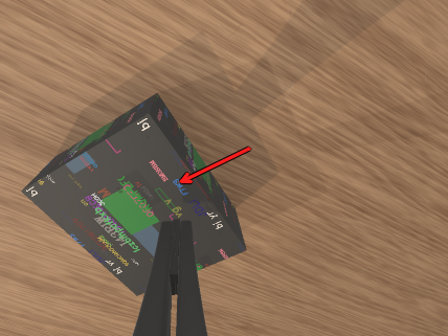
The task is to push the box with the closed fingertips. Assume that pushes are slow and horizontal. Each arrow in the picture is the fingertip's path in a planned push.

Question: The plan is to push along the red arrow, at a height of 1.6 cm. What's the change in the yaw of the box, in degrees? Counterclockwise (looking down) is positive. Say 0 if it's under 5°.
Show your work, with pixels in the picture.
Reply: The push goes from (249, 148) to (181, 181).
In the picture, it goes mostly left.
The center of mass is at (146, 201).
The push's line passes through the center of mass.
Pushing left, through the center of mass, slides it with almost no turn.
Answer: 0
